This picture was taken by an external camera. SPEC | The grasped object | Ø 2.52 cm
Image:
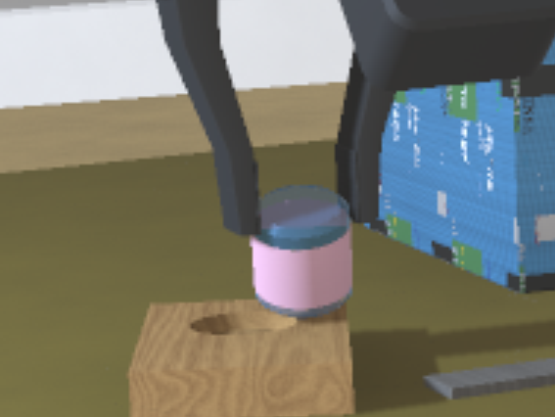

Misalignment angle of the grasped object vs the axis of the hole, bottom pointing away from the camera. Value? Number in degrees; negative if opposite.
22
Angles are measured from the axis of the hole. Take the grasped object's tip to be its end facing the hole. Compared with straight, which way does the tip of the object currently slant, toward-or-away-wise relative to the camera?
Away from the camera
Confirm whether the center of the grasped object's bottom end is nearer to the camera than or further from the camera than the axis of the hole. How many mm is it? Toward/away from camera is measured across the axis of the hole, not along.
Unclear from this view: somewhere between 1.0 mm nearer and 15.0 mm further. I'd look again from closer, or from another side.
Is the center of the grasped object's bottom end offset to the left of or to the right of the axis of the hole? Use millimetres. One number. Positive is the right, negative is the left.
16.1
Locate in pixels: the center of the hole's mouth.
(243, 323)
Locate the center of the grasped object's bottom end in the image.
(304, 295)
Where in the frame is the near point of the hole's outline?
(243, 334)
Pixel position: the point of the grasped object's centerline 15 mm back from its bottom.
(301, 246)
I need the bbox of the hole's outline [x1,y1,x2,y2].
[189, 311, 297, 334]
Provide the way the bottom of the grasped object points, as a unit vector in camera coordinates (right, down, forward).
[0.12, 0.84, 0.54]
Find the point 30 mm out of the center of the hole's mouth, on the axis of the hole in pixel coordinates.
(236, 208)
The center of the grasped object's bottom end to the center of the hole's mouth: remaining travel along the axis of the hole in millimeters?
5.5 mm
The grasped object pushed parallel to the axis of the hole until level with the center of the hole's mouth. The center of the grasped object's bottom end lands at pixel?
(305, 316)
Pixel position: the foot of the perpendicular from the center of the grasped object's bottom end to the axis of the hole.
(242, 302)
